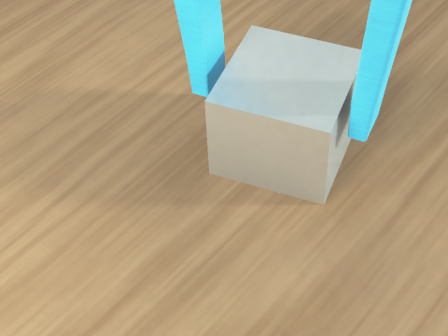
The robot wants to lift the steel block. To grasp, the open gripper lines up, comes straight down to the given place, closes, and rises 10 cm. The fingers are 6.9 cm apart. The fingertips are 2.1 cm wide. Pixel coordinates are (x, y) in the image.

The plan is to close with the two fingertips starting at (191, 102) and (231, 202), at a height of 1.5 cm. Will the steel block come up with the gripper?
No
